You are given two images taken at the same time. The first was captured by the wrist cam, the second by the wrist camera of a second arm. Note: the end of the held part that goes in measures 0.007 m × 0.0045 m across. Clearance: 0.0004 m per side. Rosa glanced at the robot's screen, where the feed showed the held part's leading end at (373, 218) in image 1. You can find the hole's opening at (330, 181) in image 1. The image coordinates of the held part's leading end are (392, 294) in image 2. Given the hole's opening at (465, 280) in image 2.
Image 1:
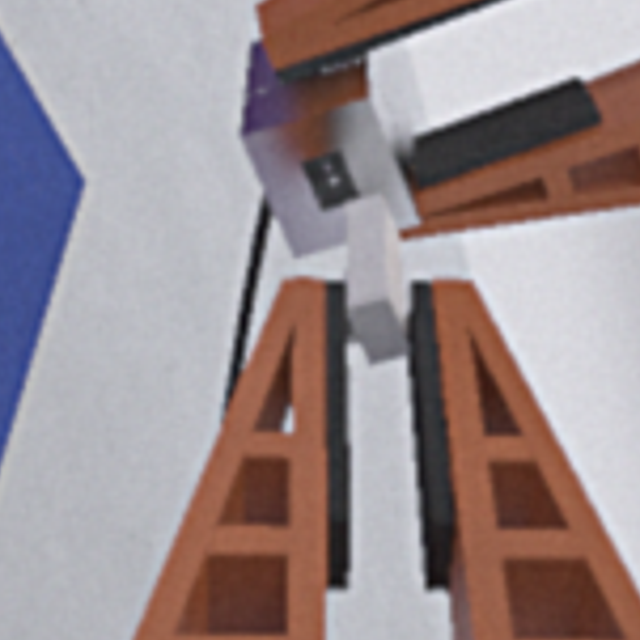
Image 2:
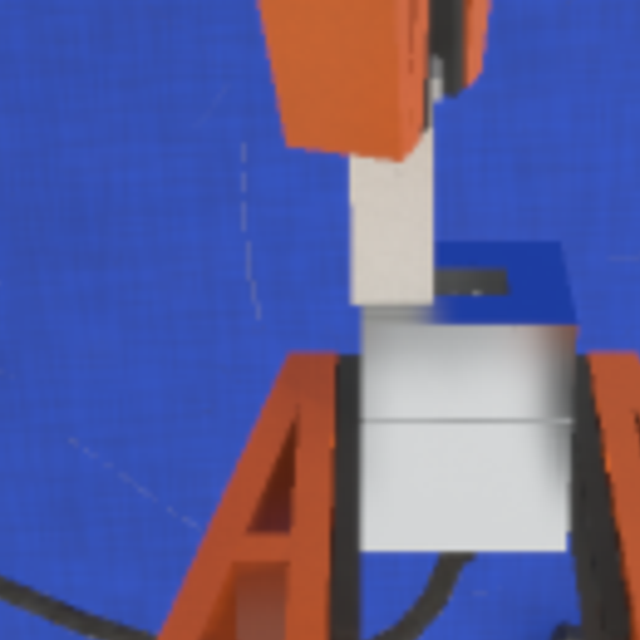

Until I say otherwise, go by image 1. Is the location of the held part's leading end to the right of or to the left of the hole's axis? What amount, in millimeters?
5.0 mm right

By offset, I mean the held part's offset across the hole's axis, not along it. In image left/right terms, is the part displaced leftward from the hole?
No

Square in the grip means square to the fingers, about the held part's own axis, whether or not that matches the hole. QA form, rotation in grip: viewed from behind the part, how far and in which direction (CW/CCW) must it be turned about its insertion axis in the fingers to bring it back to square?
20° CW

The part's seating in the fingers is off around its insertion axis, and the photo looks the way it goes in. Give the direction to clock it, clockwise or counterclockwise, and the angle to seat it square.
clockwise, 20°

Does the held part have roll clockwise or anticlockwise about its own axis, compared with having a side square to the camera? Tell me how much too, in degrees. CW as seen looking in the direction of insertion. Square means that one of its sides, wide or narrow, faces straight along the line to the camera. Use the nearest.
16 degrees anticlockwise

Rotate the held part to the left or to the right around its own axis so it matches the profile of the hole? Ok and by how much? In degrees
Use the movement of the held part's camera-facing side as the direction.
0 degrees

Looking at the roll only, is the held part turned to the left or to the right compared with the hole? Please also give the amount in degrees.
0 degrees

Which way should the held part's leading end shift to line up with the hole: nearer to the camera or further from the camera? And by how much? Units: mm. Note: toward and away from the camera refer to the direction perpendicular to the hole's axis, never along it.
5.3 mm nearer

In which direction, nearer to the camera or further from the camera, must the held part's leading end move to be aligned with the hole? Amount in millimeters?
5.3 mm nearer
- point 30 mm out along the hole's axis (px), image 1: (328, 340)
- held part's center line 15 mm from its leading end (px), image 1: (377, 295)
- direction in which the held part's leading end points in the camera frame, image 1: [0.02, -0.54, 0.84]
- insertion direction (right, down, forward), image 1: [0.03, -0.54, 0.84]
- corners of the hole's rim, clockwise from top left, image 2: (422, 267), (506, 267), (510, 294), (423, 294)
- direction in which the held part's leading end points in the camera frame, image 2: [0.01, 0.91, 0.42]
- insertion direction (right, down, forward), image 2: [0.00, 0.91, 0.41]
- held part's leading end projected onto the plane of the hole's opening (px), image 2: (392, 296)
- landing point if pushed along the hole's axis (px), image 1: (373, 217)
